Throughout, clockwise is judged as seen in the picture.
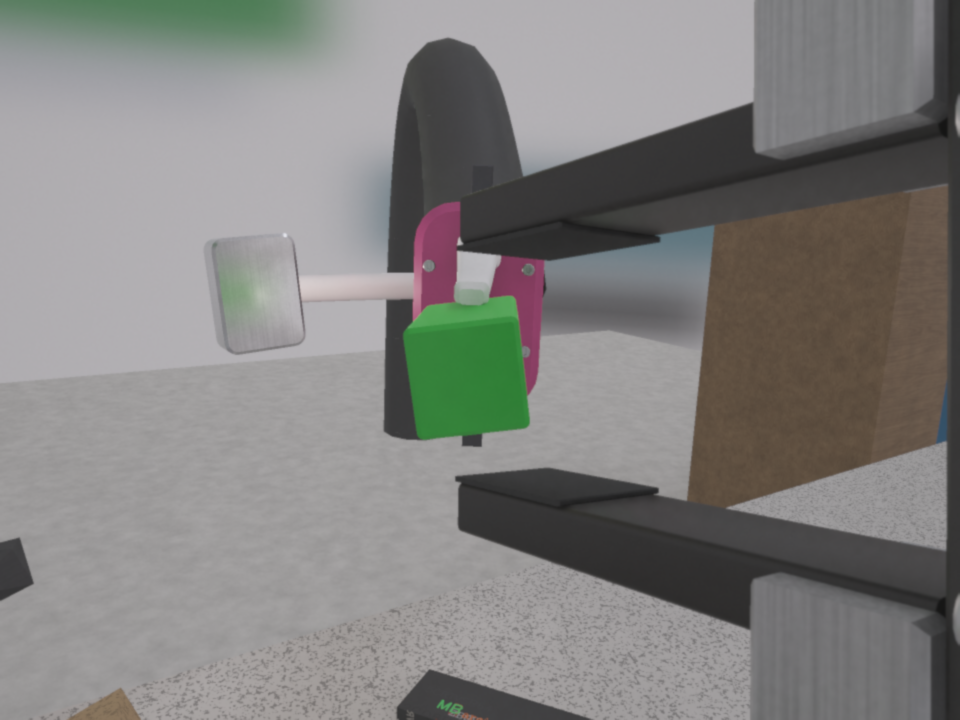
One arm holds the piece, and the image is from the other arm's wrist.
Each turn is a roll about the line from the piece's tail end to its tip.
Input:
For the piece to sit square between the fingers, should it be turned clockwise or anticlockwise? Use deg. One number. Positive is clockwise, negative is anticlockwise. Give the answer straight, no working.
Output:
+9
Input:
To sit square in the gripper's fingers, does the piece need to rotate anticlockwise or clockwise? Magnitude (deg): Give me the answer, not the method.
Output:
clockwise, 9°
